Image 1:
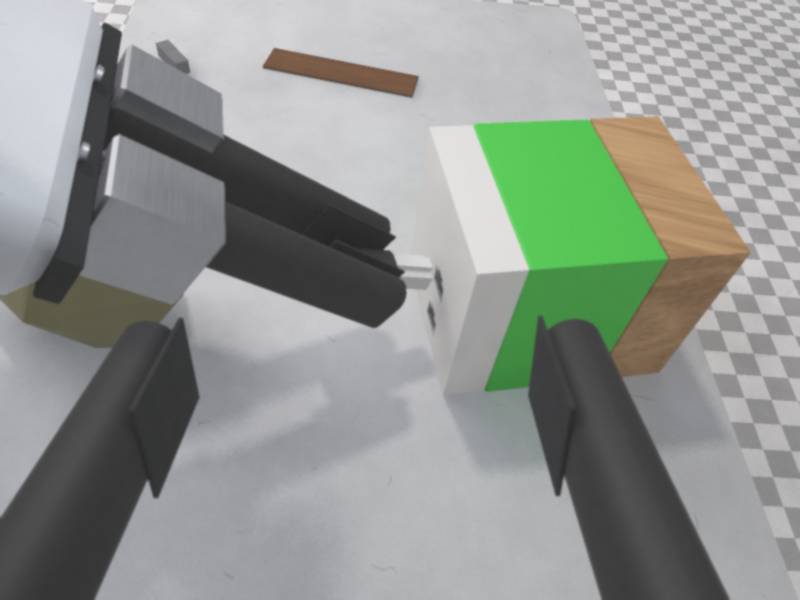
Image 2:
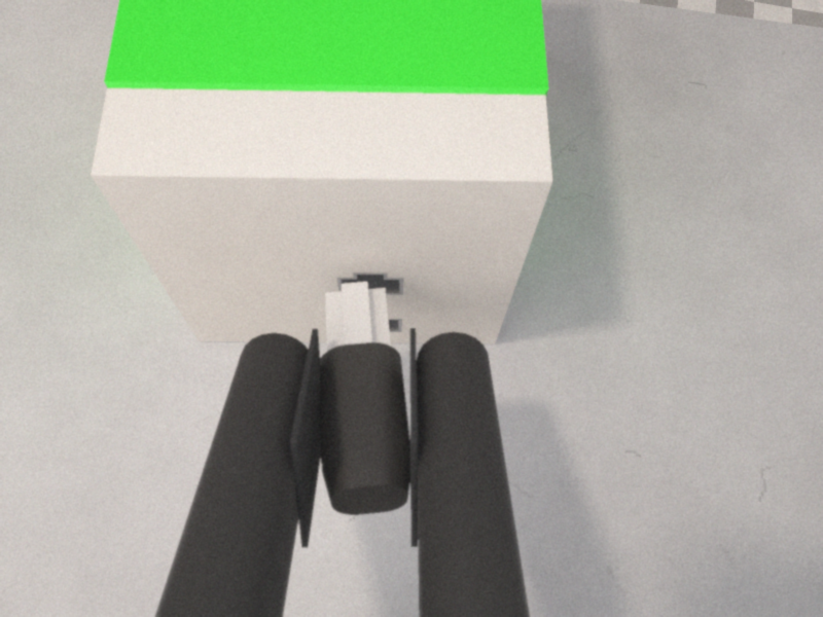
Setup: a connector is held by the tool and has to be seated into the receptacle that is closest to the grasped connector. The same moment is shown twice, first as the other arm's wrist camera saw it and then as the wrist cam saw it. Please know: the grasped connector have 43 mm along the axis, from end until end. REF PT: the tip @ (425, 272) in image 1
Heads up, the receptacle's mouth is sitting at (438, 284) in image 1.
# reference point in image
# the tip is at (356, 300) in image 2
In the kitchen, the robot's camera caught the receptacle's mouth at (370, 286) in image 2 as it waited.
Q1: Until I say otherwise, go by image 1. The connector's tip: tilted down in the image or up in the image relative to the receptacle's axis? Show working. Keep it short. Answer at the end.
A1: Tip at (425, 272)
10 mm back along its center line: (402, 271)
If it were straight, that would be at (399, 274)
The difference has a component of 3.3 px up in the image
At about 2.68 px/mm, that's 3.3 / 2.68 = 1.2 mm
Its back end leans asin(1.2 / 10) = 7° that way, so its tip points down in the image
Final answer: Down

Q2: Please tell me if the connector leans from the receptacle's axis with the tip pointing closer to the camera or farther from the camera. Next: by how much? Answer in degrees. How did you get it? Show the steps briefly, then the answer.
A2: If it were straight, the connector would be seen about 77° from end-on
It's seen about 60° from end-on
Its back end leans 77 - 60 = 17° closer to the camera, so its tip points farther from the camera
Final answer: Farther, 17°

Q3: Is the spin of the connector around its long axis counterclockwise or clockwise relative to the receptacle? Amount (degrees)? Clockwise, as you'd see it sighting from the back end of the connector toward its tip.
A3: Counterclockwise, 1°

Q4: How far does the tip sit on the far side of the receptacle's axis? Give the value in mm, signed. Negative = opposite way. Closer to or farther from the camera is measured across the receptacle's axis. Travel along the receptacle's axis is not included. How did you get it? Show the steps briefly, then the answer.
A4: Image 1: tip at (425, 272), receptacle at (438, 284)
Image 2: tip at (356, 300), receptacle at (370, 286)
Let g be the gap along the axis, d the offset away from image 1's camera, and s the offset downward in image 1
s ≈ -4.7 mm
In image 1 it looks 4.5 mm out along the axis: 0.97 g + 0.24 d = 4.5
In image 2 it looks -2.8 mm across the axis (right is positive): -0.6 d + 0.8 s = -2.8
Solving: g = 5.0 mm, d = -1.6 mm
Final answer: -1.6
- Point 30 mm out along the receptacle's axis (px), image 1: (360, 290)
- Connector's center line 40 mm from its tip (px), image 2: (368, 483)
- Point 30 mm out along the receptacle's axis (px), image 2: (367, 429)
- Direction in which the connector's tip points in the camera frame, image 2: [-0.10, -0.76, 0.65]
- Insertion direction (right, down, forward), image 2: [0.00, -0.92, 0.39]
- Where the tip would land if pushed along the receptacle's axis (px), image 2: (357, 277)
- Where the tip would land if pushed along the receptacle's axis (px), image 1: (438, 271)

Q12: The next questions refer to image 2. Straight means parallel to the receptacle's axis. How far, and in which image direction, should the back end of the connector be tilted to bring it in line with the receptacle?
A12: 4° to the left

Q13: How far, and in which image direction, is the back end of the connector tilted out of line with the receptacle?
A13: 4° to the right
